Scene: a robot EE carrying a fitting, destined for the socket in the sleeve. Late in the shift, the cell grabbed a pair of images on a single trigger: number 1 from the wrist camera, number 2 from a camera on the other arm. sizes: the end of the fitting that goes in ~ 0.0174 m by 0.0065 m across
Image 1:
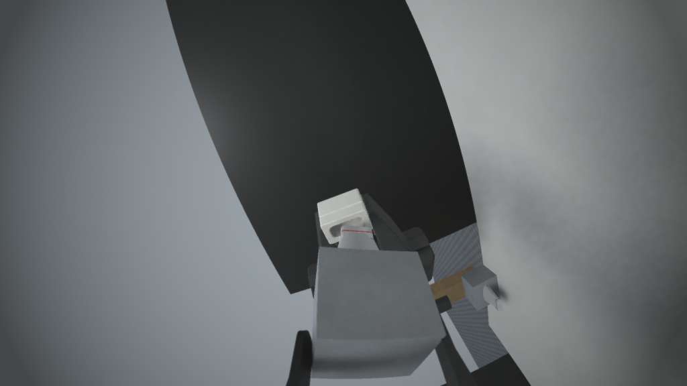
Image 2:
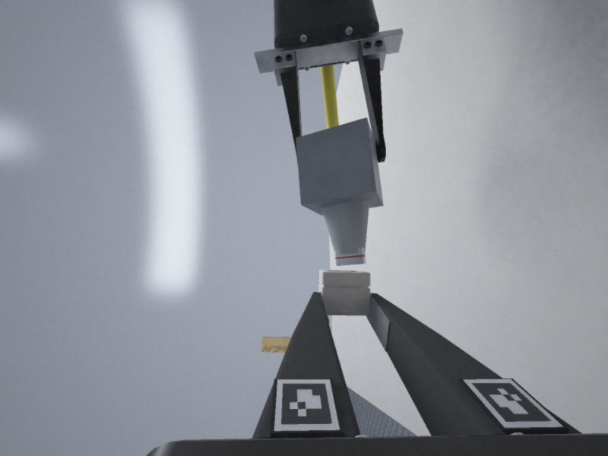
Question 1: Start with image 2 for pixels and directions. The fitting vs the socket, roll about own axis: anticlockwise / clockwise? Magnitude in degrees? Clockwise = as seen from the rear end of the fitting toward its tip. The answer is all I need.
26° clockwise
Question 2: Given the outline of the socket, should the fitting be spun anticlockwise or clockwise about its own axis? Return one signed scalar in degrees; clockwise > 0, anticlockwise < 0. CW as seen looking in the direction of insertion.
-26
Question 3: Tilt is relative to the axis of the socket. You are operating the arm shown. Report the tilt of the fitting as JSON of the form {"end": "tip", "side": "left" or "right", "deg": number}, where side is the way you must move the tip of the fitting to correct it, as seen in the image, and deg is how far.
{"end": "tip", "side": "left", "deg": 7}
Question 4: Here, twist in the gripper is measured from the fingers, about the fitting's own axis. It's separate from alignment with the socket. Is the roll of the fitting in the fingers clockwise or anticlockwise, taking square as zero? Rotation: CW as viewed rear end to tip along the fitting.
Clockwise
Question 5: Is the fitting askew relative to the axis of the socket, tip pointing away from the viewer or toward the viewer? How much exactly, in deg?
3° toward
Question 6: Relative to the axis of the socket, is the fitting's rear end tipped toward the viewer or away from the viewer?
Away
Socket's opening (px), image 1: [347, 227]
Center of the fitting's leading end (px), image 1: [355, 230]
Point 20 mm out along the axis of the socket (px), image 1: [354, 252]
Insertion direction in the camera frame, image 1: [-0.15, -0.53, 0.84]
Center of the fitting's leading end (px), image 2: [351, 264]
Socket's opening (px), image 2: [343, 271]
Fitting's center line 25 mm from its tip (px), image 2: [346, 223]
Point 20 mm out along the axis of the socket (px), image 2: [344, 237]
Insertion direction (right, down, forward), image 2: [-0.03, 1.00, -0.09]
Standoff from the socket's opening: 3.7 mm
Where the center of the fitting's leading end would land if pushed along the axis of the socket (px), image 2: [351, 271]
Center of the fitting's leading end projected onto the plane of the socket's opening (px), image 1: [354, 226]
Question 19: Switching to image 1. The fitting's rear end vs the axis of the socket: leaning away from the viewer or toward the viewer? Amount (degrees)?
4° toward
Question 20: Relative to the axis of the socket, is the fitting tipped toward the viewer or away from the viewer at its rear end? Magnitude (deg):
4° toward
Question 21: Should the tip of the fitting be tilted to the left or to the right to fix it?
The tip should be tilted to the left.
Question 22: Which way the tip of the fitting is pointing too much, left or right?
It points too much to the right.
